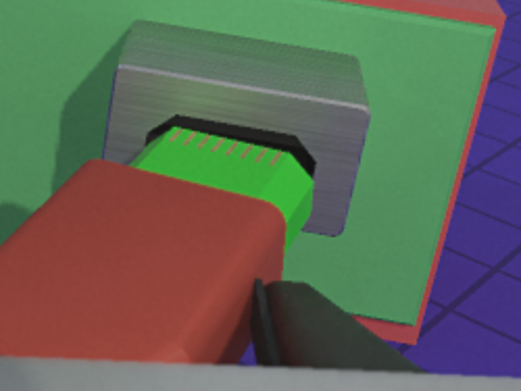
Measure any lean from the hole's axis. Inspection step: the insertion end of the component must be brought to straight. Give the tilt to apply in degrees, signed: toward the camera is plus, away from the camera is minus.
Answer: -6°

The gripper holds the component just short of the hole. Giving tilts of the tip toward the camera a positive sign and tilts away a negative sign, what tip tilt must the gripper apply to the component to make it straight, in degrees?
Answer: -6°

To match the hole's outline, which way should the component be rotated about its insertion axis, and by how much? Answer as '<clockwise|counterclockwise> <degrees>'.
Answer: clockwise 6

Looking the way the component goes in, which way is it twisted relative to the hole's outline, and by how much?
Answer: Counterclockwise, 6°

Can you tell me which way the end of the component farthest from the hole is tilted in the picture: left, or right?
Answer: Left
